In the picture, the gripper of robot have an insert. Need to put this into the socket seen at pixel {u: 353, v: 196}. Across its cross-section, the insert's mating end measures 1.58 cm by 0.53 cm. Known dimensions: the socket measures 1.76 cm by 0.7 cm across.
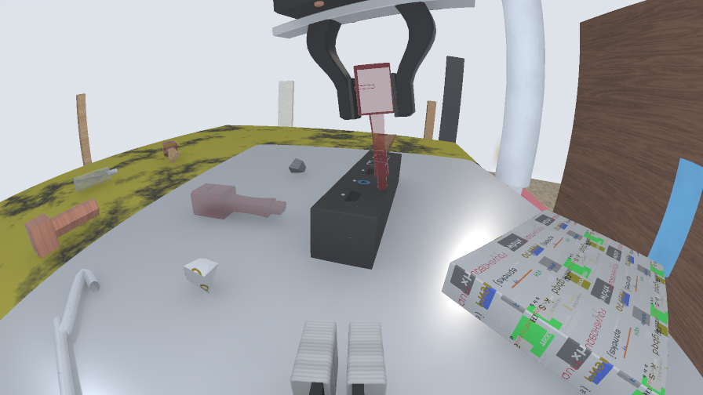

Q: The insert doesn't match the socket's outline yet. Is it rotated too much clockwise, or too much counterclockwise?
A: It's rotated too much counterclockwise.
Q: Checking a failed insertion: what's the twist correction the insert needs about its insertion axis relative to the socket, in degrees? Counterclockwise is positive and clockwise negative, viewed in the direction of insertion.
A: -8°
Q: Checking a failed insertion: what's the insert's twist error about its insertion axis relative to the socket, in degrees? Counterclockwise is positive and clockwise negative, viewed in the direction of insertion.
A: 8°
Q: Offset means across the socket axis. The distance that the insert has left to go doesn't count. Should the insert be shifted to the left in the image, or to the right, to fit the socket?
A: It should be shifted to the left.
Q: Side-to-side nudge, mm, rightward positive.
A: -16.5 mm
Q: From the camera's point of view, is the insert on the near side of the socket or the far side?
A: The far side.
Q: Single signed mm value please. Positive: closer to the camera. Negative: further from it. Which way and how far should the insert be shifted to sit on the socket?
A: 12.0
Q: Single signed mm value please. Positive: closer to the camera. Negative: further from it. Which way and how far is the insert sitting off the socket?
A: -12.0
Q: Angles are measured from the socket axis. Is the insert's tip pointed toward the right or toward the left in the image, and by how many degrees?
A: Toward the right, 9°
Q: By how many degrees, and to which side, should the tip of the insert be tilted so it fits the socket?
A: 9° to the left
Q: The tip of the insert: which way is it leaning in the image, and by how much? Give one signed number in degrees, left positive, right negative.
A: -9°
